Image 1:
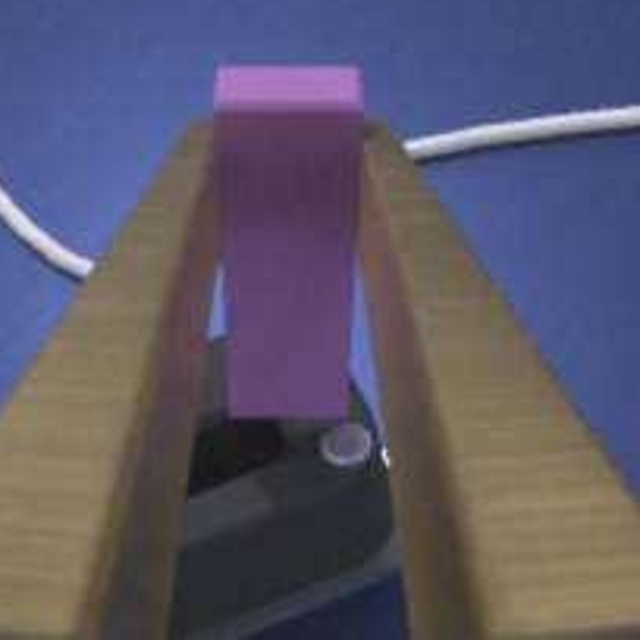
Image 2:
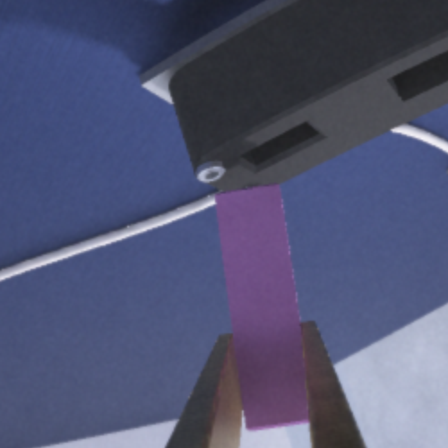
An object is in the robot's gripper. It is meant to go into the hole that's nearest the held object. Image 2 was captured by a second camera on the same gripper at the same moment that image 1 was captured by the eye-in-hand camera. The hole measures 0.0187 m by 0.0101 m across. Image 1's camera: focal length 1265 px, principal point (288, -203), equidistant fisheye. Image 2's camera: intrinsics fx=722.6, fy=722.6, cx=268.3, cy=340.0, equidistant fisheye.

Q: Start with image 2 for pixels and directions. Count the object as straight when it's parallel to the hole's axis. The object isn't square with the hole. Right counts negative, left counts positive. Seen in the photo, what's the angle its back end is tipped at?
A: 10°
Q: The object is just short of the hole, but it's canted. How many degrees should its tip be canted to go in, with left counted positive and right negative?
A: +10°
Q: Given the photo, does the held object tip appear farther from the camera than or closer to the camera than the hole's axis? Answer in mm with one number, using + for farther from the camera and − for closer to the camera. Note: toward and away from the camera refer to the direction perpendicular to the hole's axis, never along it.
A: 3
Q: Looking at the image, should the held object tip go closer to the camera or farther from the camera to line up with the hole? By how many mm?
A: closer, 3 mm
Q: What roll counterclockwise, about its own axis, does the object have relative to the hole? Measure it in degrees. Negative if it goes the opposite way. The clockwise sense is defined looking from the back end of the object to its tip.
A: -21
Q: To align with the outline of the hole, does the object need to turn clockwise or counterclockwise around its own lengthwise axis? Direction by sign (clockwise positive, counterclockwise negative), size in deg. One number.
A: -21
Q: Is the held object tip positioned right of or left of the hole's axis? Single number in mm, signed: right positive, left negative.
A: -11
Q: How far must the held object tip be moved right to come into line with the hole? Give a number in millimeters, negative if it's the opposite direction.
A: 11
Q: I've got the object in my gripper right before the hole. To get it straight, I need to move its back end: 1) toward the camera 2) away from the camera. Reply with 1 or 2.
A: 1
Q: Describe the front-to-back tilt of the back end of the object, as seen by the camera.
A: Leaning away from the camera
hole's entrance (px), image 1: (220, 448)
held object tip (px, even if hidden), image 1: (288, 398)
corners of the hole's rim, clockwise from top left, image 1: (147, 444), (269, 397), (295, 450), (168, 500)
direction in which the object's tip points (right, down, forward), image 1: [0.00, 0.89, 0.45]
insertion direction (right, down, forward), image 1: [0.17, 0.85, 0.50]
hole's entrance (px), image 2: (280, 148)
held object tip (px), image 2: (247, 191)
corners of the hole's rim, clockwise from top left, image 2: (238, 159), (305, 124), (321, 137), (257, 170)
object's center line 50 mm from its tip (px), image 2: (277, 396)
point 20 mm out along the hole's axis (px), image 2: (306, 220)
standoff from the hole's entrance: 7 mm
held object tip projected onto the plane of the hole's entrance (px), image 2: (239, 167)
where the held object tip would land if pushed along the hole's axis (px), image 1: (297, 423)
